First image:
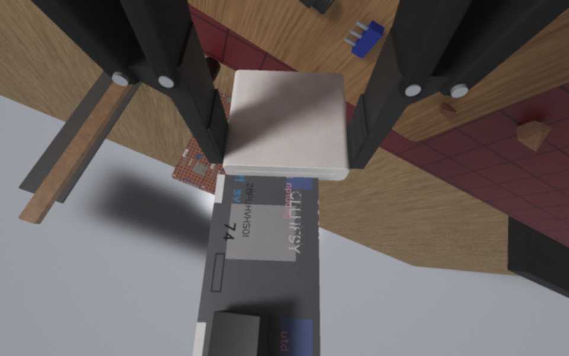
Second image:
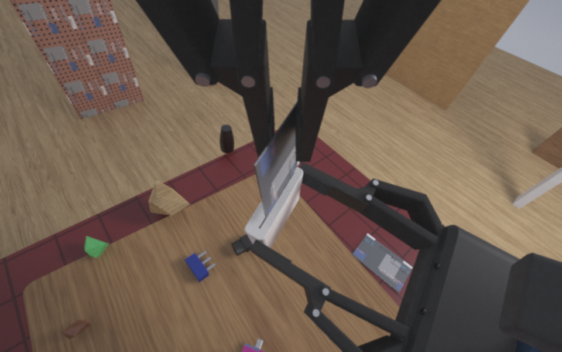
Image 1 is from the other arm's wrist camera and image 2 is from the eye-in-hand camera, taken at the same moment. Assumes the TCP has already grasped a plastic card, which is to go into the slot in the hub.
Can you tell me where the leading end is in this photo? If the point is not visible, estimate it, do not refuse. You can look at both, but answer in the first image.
[267, 176]
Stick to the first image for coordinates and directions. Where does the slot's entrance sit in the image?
[284, 172]
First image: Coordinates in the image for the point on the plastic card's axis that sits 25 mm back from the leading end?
[264, 222]
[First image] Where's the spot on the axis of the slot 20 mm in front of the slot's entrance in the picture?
[282, 208]
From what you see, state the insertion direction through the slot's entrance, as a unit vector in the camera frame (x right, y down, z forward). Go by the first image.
[0.04, -0.93, 0.36]
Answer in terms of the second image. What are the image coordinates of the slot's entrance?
[277, 198]
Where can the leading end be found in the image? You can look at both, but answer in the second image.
[283, 188]
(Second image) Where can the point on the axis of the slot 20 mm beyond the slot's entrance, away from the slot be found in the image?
[276, 189]
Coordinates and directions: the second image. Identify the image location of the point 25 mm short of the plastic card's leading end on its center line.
[283, 175]
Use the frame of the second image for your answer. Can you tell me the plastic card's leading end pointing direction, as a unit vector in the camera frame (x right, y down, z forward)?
[0.01, 0.42, 0.91]
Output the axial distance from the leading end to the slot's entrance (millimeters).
2.8 mm
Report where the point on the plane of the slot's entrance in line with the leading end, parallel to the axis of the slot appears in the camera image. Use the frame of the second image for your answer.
[283, 190]
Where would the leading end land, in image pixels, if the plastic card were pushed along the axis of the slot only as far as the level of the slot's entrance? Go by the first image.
[268, 171]
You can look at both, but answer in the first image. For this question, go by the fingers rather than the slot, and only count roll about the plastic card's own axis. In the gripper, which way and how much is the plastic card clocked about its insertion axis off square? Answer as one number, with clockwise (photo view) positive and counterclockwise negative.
28.3°
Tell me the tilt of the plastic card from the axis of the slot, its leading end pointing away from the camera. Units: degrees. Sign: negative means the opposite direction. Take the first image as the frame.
0.0
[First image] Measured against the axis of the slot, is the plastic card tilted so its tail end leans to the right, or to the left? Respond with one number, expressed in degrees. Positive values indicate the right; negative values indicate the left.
0.0
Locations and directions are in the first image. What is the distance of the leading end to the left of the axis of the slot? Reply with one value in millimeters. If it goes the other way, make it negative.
8.7
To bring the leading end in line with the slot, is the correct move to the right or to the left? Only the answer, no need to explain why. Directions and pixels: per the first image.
Right
